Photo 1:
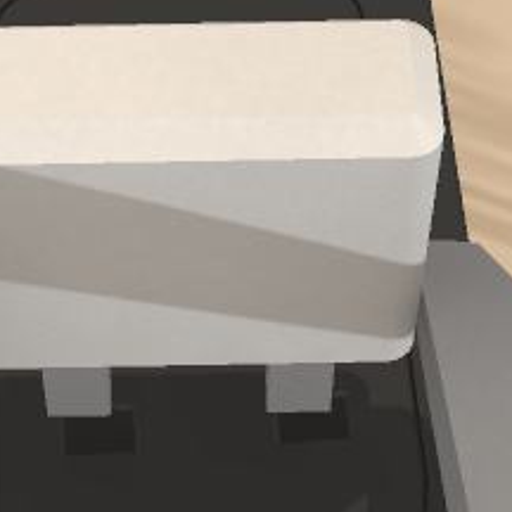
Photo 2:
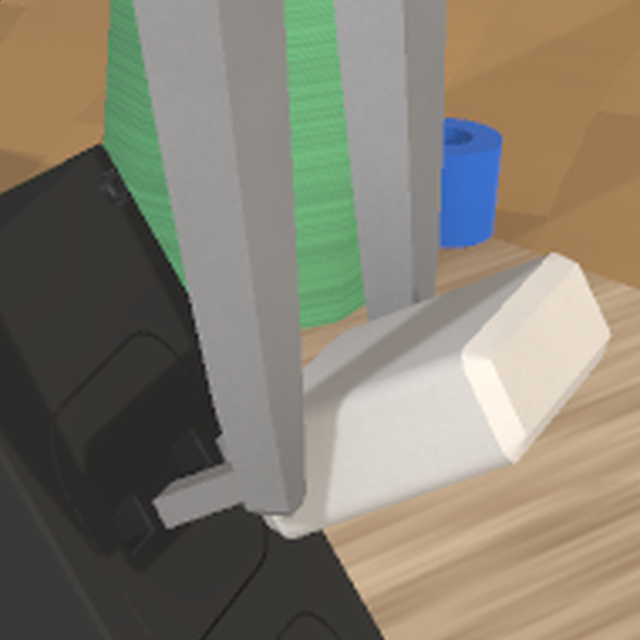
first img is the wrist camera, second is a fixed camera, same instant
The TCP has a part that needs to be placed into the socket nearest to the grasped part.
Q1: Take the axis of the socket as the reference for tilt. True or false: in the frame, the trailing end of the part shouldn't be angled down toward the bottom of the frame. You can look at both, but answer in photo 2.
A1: True

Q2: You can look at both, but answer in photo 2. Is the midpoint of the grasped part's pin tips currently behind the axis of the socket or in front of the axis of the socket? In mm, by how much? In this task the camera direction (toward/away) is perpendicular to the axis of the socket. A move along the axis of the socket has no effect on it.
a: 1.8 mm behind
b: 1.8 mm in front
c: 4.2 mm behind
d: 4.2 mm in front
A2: a

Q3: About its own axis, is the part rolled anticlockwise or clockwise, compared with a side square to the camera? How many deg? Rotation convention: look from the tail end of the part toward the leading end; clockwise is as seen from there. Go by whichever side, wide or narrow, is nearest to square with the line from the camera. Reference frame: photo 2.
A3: 12° anticlockwise

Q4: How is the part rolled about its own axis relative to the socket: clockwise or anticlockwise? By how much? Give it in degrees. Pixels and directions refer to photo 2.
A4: 3° clockwise

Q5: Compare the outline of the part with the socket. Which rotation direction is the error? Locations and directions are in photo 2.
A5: Clockwise
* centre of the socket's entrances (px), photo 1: (206, 424)
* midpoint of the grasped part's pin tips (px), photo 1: (188, 399)
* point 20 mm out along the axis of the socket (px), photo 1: (204, 323)
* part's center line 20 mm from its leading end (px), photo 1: (186, 285)
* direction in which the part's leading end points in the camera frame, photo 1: [0.01, 0.56, 0.83]
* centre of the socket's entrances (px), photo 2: (163, 489)
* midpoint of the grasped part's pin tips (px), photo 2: (197, 475)
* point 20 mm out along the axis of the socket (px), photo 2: (294, 432)
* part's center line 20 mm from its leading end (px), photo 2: (334, 426)
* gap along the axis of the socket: 4.4 mm
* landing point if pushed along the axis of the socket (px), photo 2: (169, 487)
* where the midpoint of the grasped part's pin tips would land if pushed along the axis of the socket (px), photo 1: (189, 420)

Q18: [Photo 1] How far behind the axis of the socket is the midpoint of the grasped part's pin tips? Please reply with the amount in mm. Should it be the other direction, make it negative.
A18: +0.5
